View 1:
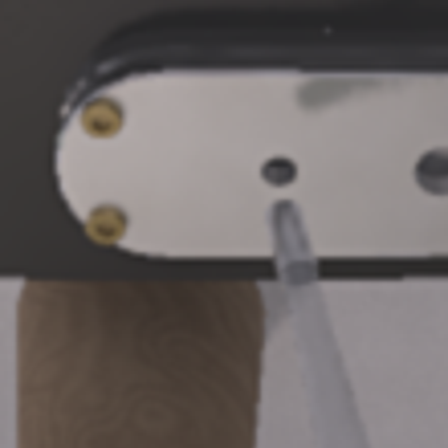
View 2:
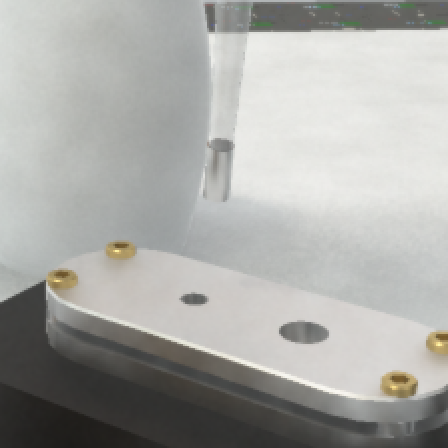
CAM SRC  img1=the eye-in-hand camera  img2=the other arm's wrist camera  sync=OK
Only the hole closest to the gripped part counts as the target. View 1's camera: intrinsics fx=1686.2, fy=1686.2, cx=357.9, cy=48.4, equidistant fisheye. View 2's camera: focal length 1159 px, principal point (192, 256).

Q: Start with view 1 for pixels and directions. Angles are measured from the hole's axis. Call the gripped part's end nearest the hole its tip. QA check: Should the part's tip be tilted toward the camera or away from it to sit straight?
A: The tip should be tilted 8° away from the camera.
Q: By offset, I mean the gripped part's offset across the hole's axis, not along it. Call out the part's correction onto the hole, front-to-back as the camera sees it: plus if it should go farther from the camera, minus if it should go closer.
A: +5.7 mm
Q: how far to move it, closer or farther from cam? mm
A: farther, 5.7 mm
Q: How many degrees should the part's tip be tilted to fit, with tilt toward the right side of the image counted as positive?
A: 8°
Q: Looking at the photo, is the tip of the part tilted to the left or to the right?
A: To the left.
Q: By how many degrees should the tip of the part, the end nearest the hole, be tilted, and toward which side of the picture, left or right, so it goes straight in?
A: 8° to the right
